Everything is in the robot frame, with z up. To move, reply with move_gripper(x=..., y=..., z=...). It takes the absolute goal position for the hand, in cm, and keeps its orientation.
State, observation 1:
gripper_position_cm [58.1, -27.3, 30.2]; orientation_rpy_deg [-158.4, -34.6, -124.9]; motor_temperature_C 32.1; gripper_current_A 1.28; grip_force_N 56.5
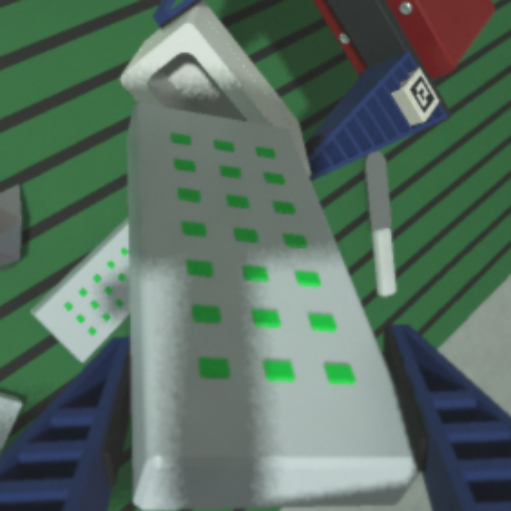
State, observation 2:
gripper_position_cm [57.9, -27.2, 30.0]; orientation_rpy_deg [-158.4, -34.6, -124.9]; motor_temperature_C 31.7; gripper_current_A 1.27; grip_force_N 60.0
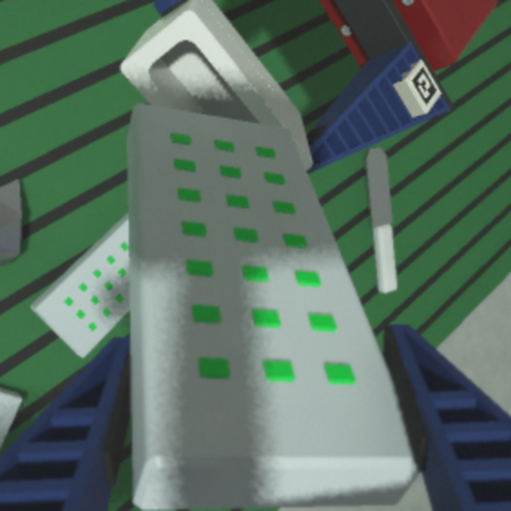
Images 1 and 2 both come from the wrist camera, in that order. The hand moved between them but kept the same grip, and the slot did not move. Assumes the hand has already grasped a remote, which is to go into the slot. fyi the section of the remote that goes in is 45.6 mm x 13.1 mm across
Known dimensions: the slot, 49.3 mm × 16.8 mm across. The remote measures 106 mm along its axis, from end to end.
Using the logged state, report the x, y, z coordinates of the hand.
[57.9, -27.2, 30.0]

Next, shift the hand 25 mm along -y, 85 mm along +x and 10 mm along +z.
move_gripper(x=66.4, y=-29.7, z=31.0)

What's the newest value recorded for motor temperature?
31.7 C
